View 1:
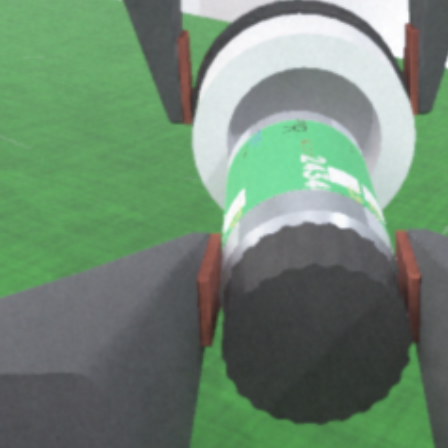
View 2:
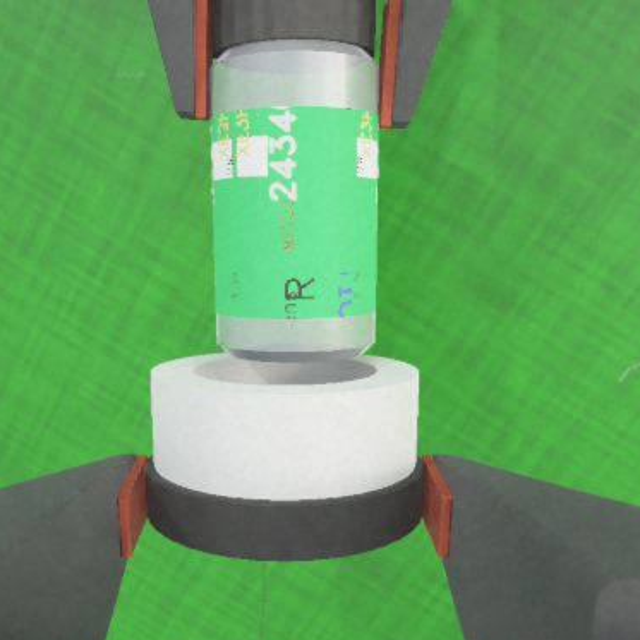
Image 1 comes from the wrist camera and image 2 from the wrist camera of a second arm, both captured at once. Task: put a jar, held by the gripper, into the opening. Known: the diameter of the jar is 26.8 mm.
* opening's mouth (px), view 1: (304, 142)
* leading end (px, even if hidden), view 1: (296, 172)
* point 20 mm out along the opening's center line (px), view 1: (310, 183)
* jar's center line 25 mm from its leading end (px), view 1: (303, 230)
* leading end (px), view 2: (295, 352)
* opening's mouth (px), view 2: (284, 368)
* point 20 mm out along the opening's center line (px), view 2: (284, 243)
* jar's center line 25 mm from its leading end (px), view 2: (294, 200)
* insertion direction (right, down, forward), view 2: [0.00, 0.98, 0.22]
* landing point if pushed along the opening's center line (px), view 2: (295, 363)
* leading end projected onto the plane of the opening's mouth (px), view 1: (295, 168)
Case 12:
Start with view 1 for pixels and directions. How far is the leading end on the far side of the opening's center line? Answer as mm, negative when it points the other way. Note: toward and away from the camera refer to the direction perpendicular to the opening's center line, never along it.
5
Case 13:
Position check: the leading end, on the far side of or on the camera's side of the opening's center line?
far side
